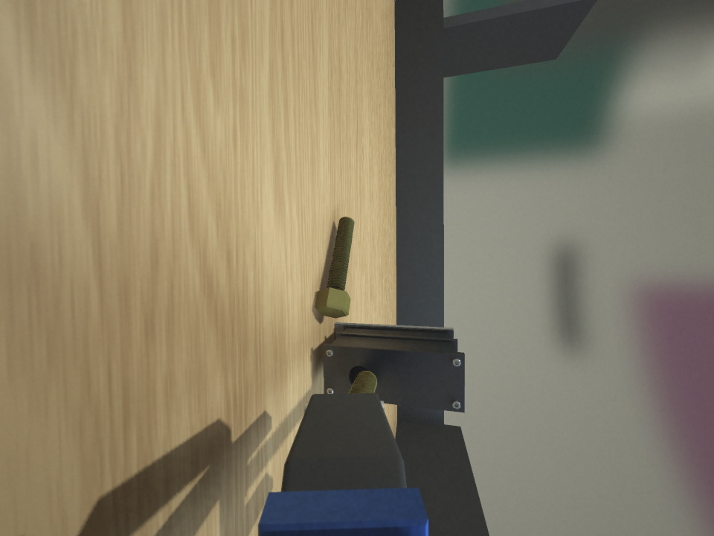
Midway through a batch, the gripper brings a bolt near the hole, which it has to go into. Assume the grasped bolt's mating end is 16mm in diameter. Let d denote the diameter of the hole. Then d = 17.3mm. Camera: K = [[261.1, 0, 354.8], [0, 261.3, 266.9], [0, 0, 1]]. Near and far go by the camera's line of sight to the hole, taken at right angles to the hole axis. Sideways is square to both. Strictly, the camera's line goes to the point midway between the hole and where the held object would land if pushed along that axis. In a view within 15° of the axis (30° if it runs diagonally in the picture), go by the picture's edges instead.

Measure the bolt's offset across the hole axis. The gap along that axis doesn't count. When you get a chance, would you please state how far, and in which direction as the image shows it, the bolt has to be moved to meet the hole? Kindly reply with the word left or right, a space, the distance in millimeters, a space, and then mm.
left 5.5 mm
